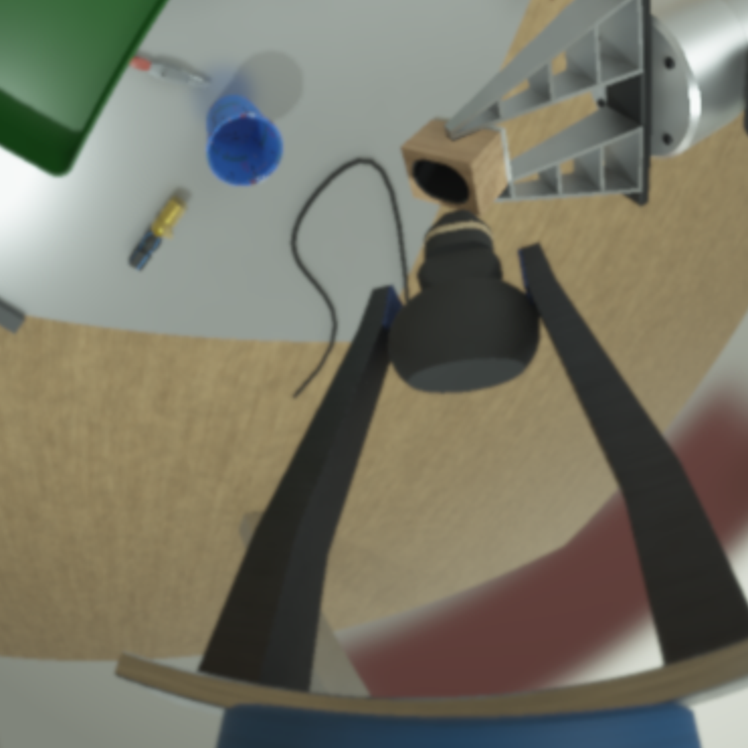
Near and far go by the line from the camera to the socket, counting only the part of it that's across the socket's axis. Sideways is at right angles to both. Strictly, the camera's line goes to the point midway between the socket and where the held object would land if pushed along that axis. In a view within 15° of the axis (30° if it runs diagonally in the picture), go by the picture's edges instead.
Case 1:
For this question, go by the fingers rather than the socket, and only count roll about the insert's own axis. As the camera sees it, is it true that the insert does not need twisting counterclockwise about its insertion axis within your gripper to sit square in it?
No
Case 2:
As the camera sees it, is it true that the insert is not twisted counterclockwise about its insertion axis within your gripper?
Yes
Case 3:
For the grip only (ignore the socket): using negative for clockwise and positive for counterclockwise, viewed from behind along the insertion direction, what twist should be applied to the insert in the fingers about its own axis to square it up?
8°
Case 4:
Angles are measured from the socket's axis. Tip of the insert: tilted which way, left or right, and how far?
23° to the left
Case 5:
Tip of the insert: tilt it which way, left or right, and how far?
23° to the right
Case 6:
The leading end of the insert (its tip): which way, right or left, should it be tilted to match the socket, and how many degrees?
Right, 23°
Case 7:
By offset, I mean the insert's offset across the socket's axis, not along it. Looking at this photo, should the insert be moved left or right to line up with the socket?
It should be moved left.
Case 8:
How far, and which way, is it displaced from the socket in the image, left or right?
13 mm right
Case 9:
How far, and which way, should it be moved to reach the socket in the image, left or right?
13 mm left
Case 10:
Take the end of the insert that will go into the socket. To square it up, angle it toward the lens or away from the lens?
Toward the lens
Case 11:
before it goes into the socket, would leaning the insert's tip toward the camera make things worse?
no
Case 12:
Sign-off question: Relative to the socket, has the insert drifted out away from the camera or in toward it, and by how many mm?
Out away from the camera, 3 mm
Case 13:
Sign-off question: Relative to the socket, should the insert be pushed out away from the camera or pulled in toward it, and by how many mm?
In toward the camera, 3 mm
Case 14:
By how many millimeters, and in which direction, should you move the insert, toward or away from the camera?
3 mm toward the camera
